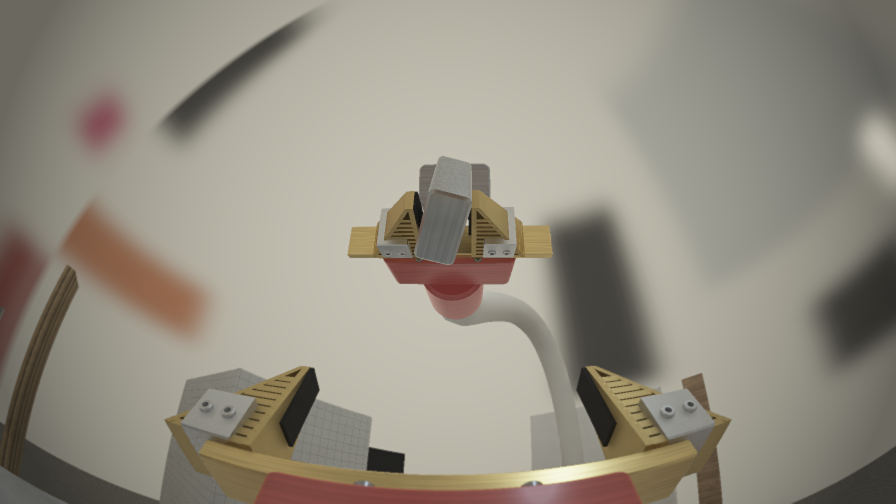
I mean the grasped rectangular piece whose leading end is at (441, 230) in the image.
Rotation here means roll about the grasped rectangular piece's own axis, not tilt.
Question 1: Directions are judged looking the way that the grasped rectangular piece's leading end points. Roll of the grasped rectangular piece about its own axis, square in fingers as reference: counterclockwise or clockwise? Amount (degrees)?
16° counterclockwise
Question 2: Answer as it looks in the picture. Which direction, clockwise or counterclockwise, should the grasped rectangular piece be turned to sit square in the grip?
counterclockwise
